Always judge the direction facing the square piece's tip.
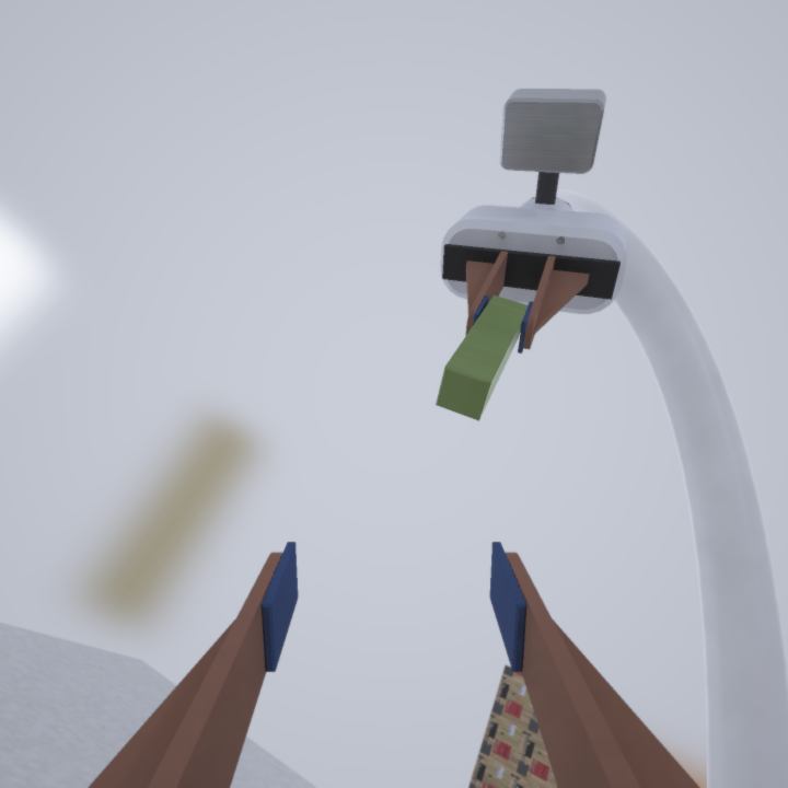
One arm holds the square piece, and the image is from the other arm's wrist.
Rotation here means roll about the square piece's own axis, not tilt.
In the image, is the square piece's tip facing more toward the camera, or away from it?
Toward
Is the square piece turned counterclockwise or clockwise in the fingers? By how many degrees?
Clockwise, 9°
